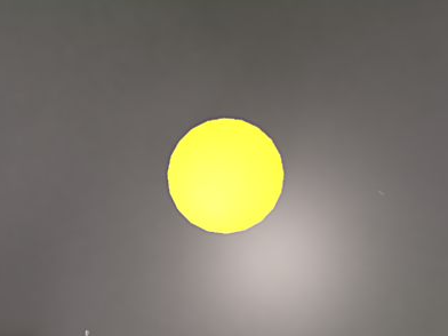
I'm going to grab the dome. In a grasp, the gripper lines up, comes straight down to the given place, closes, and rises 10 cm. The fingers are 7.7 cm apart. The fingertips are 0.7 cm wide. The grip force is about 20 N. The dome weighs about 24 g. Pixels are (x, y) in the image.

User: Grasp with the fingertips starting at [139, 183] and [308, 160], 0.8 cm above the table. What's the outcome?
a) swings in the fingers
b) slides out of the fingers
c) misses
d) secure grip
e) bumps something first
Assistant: d
